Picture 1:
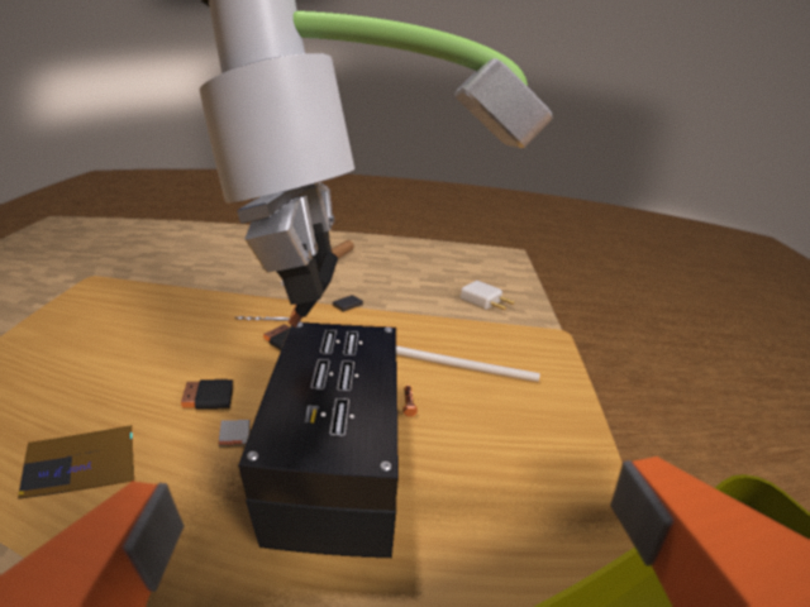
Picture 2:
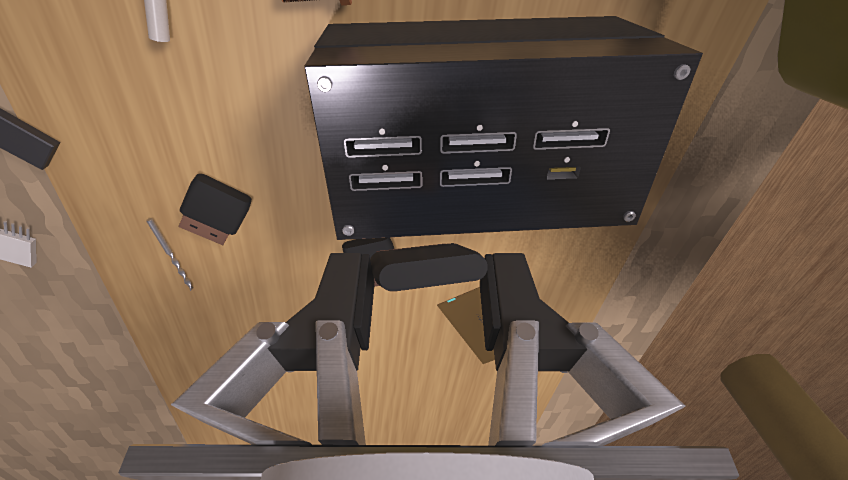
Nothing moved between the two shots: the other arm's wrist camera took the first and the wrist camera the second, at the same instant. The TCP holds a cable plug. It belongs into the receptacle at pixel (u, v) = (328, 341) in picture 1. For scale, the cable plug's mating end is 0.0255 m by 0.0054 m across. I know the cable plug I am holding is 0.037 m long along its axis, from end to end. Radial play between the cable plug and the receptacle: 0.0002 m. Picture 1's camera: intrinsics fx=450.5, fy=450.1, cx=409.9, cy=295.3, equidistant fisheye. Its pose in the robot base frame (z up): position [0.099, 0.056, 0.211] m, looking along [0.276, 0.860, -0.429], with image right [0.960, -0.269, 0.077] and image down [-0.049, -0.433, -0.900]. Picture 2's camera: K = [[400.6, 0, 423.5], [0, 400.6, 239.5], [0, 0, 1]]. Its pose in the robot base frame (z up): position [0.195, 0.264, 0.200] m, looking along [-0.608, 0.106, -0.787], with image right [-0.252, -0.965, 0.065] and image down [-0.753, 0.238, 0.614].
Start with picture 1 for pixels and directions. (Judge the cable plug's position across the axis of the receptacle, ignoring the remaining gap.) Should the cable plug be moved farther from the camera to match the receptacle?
Yes

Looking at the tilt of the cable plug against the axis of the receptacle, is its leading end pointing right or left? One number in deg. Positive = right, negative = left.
-29.4

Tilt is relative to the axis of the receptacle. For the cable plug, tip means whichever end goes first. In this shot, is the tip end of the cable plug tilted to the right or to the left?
It's tilted to the left.

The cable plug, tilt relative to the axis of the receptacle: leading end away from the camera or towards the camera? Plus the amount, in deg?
away, 15.6 degrees

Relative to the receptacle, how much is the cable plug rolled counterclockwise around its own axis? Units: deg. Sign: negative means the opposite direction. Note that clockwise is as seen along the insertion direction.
0.0

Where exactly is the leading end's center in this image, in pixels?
(296, 312)

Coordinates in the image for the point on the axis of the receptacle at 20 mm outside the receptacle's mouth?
(328, 312)

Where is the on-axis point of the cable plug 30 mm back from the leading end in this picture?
(322, 275)

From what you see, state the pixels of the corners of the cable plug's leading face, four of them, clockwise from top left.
(297, 297), (305, 301), (295, 328), (287, 323)

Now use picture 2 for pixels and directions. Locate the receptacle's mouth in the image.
(386, 181)

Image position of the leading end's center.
(412, 254)

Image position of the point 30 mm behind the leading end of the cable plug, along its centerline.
(429, 268)

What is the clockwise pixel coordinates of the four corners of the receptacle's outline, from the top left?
(350, 175), (420, 172), (420, 186), (352, 189)

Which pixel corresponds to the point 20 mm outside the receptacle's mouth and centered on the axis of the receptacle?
(385, 210)

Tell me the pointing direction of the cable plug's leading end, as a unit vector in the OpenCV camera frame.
[-0.19, -0.09, 0.98]

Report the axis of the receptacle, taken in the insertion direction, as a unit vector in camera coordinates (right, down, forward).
[-0.07, -0.61, 0.79]

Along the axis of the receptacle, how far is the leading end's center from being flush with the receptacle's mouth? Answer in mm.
23.2 mm

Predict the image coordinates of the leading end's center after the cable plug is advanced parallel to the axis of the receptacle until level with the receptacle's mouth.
(409, 217)

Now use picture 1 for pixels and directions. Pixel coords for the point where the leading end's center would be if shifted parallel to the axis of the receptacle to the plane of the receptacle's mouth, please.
(298, 346)

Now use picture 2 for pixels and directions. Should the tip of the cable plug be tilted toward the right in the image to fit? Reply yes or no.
yes

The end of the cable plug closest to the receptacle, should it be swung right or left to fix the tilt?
It should be swung right.
